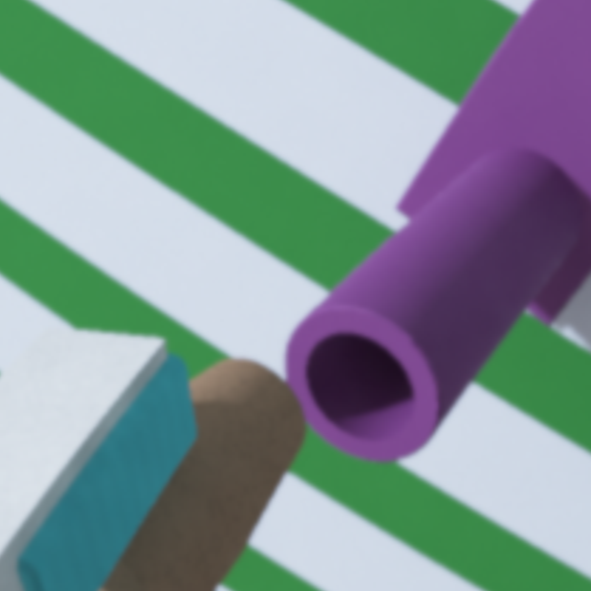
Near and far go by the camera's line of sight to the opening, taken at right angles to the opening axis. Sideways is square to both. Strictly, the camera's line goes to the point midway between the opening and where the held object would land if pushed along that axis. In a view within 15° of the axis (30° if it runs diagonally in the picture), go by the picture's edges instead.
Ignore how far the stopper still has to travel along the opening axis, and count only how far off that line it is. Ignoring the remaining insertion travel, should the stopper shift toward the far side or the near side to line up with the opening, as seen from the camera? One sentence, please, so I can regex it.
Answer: It should shift toward the far side.
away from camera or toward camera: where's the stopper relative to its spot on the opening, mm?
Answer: toward camera, 21 mm
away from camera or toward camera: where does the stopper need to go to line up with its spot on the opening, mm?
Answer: away from camera, 21 mm
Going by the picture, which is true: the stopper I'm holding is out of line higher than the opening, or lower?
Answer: higher
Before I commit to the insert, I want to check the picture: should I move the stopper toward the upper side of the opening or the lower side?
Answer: Move it toward the lower side in the picture.
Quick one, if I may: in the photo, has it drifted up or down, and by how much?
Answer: Up, 8 mm
